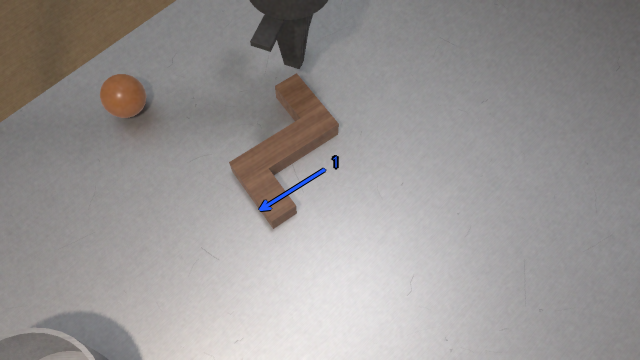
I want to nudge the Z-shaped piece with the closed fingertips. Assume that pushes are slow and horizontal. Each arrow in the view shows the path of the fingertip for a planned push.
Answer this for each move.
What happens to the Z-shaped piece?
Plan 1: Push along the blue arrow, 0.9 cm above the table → It slides, and turns clockwise by about 15° (seen from above).
